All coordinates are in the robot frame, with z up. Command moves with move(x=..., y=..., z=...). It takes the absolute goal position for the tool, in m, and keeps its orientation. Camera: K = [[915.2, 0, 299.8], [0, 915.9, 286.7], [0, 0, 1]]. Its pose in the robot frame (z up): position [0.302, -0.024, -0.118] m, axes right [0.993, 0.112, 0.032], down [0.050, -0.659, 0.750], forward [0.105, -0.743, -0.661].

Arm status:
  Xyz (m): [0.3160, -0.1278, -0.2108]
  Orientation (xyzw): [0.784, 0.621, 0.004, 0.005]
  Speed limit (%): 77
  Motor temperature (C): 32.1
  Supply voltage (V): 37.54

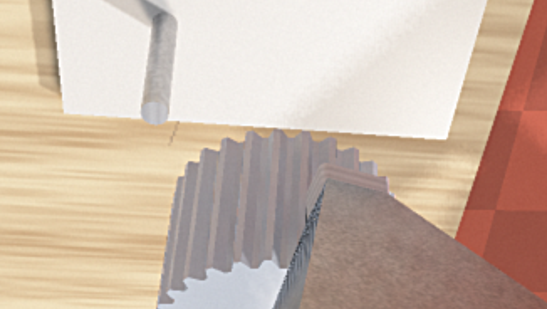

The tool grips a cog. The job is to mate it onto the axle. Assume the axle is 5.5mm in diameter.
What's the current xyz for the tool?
[0.3160, -0.1278, -0.2108]
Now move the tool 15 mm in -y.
move(x=0.3160, y=-0.1428, z=-0.2108)
